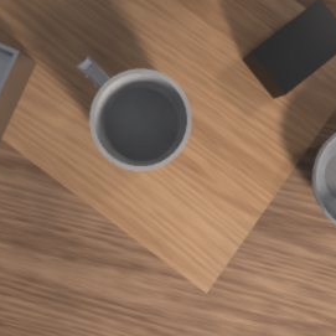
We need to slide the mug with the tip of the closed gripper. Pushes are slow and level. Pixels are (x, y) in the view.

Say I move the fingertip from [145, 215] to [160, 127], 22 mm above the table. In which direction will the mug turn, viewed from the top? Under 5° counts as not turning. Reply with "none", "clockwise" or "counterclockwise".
counterclockwise
